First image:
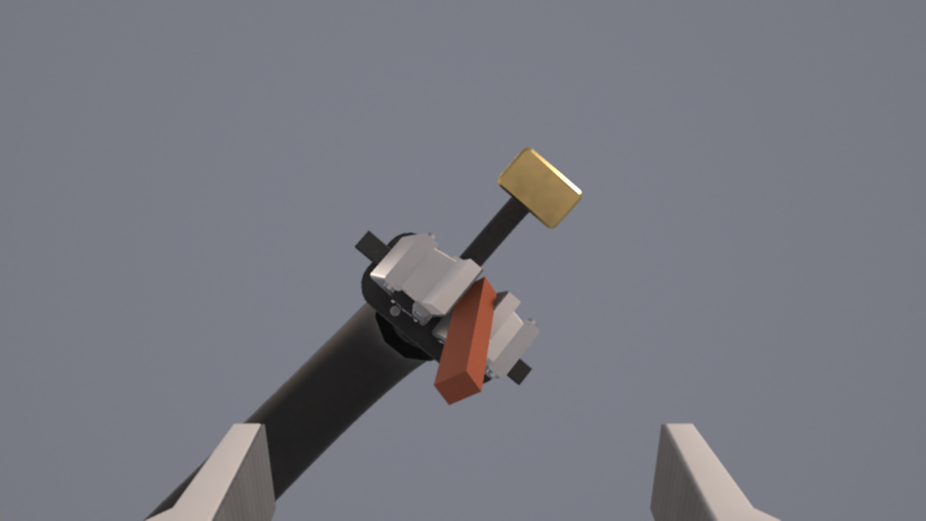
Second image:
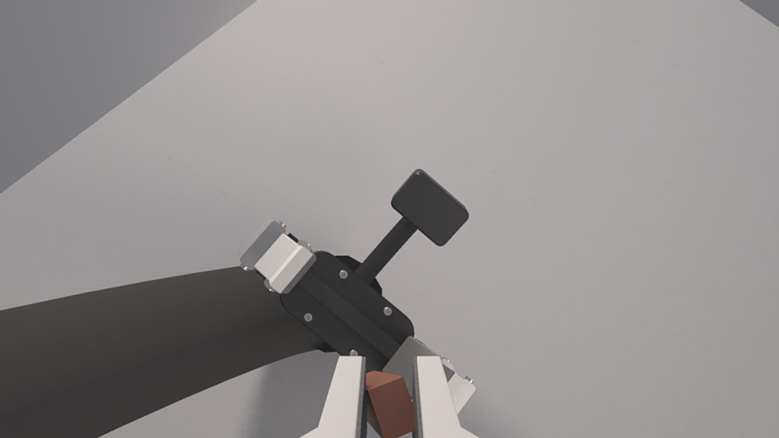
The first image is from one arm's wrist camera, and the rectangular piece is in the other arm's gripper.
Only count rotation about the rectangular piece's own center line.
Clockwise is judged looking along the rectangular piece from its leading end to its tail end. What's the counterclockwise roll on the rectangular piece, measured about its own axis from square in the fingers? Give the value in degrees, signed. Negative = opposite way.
-20

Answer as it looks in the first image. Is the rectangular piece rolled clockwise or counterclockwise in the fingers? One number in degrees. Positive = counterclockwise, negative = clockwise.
-20

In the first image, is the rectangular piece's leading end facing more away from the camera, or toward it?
toward
